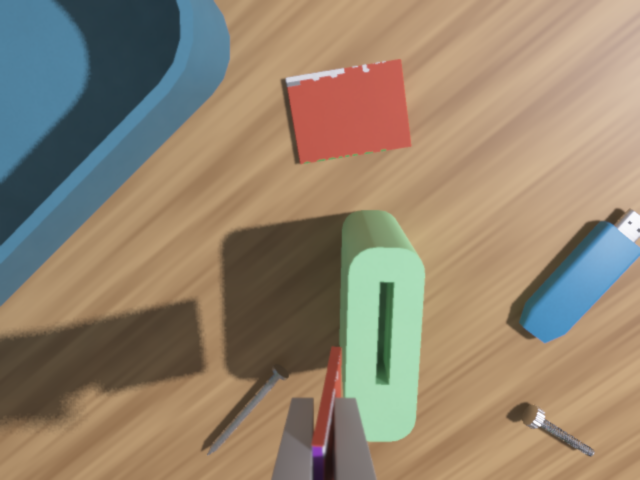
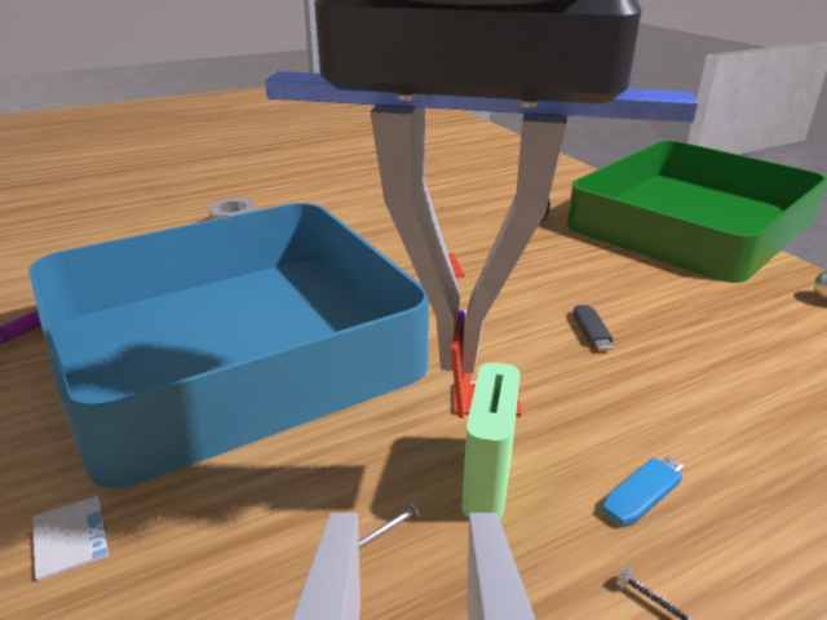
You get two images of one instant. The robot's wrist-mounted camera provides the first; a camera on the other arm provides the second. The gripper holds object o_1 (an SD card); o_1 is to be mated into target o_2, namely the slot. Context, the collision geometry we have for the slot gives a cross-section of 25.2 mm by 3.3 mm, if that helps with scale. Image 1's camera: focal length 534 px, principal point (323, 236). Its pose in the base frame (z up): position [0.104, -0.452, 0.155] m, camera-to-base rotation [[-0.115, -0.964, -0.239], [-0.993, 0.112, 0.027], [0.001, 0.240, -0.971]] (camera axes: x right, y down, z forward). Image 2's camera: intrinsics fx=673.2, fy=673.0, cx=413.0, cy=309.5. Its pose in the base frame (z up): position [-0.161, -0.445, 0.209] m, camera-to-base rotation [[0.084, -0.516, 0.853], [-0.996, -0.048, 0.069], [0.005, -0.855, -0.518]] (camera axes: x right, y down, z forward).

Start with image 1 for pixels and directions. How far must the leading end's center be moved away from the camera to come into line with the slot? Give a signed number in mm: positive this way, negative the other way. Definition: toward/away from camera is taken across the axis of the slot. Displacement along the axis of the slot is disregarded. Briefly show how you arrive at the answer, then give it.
Image 1: leading end at (336, 394), slot at (384, 334)
Image 2: leading end at (465, 396), slot at (496, 392)
Let g be the gap along the axis, d the offset away from image 1's camera, and s the offset to the right in image 1
s ≈ -12.6 mm
In image 1 it looks 10.1 mm out along the axis: 0.42 g + 0.9 d + 0.11 s = 10.1
In image 2 it looks -2.6 mm out along the axis: 0.79 g - 0.61 d + 0.06 s = -2.6
Solving: g = 5.5 mm, d = 10.2 mm
=> -10.2

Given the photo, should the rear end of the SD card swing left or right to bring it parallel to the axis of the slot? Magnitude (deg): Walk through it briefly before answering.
Leading end at (336, 394)
20 mm back along its center line: (326, 456)
If it were straight, that would be at (338, 451)
The difference has a component of 13.3 px left
At about 5.37 px/mm, that's 13.3 / 5.37 = 2.5 mm
Its rear end leans asin(2.5 / 20) = 7° that way, so its leading end points right
=> 7 degrees right

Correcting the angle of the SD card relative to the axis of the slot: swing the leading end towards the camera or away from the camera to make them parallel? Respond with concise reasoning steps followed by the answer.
Leading end at (336, 394)
20 mm back along its center line: (326, 456)
If it were straight, that would be at (338, 451)
The difference has a component of 4.2 px away from the camera
At about 4.7 px/mm, that's 4.2 / 4.7 = 0.9 mm
Its rear end leans asin(0.9 / 20) = 3° that way, so its leading end points towards the camera
=> Away

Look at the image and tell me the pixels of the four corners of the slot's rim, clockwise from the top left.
(379, 281), (394, 281), (389, 384), (375, 384)

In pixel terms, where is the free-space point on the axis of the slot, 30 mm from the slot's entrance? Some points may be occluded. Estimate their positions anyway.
(404, 407)

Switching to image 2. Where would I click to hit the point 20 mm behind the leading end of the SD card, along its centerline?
(460, 355)

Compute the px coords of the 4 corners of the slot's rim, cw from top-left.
(495, 373), (503, 374), (496, 413), (488, 412)

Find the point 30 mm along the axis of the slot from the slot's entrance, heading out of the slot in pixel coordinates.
(501, 329)

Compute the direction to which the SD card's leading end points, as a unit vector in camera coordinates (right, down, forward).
[0.12, 0.83, 0.55]

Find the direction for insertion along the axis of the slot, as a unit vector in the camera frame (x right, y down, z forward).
[-0.01, 0.86, 0.52]

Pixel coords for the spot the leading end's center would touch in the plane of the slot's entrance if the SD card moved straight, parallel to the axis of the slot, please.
(464, 408)

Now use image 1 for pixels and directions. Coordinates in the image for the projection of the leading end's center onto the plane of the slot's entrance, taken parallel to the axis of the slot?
(335, 382)
